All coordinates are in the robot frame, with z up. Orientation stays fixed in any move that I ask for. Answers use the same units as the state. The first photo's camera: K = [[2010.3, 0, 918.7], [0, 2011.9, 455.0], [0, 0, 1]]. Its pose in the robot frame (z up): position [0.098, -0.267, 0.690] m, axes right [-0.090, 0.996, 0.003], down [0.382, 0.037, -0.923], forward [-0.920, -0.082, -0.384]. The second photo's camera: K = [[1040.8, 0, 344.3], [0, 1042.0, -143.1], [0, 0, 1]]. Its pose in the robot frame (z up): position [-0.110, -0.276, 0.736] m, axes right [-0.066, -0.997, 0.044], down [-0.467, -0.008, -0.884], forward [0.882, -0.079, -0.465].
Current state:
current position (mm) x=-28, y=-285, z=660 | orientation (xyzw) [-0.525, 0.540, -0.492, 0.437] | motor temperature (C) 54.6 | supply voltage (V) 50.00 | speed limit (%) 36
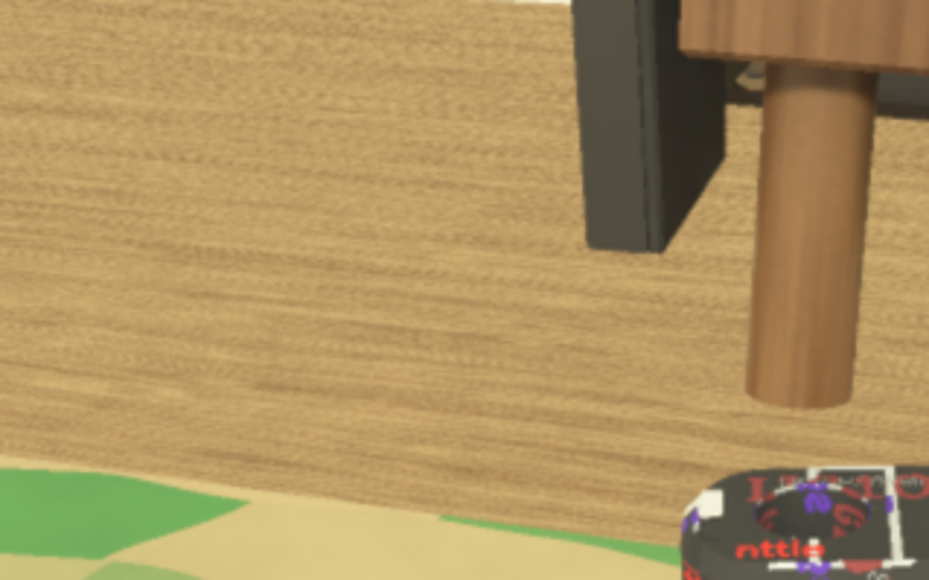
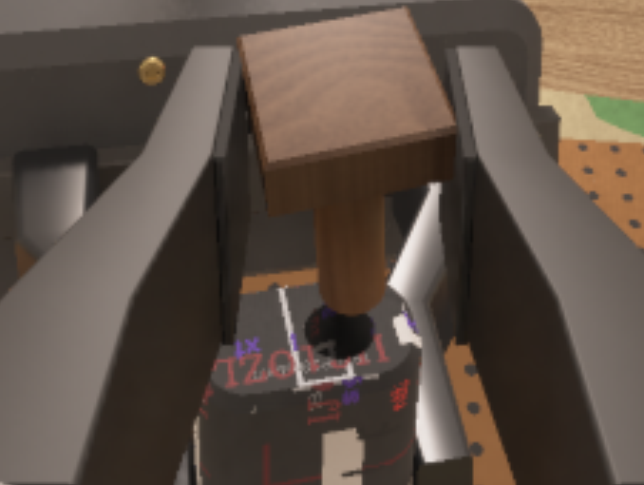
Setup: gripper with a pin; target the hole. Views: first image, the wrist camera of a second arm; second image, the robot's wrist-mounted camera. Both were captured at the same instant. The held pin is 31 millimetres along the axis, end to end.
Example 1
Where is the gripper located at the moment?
x=-28, y=-285, z=660
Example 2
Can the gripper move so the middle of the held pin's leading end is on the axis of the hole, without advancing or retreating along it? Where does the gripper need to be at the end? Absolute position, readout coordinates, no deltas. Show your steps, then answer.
Now at x=-28, y=-285, z=660
Move by x=2, y=1, z=0
x: -28 + 2 = -26
y: -285 + 1 = -284
z: 660 + 0 = 660
Answer: x=-26, y=-284, z=660
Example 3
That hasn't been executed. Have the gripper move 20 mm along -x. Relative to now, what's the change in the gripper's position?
x=-20, y=0, z=0
